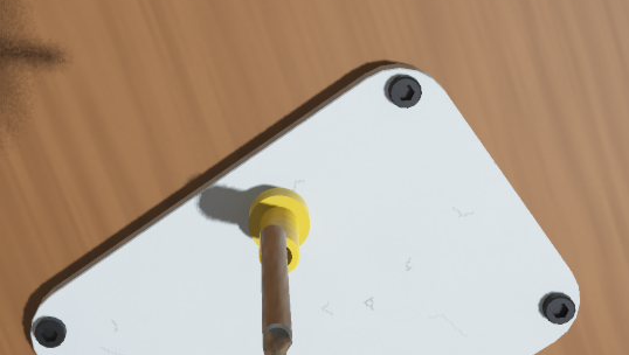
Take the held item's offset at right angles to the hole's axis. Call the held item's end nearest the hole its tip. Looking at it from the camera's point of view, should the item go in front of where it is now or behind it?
behind
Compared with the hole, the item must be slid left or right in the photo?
Right
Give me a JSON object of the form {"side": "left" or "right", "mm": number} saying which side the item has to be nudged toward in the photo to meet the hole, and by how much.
{"side": "right", "mm": 0.9}
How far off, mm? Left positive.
0.9 mm
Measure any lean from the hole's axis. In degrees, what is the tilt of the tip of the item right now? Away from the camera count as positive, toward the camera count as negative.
-4°
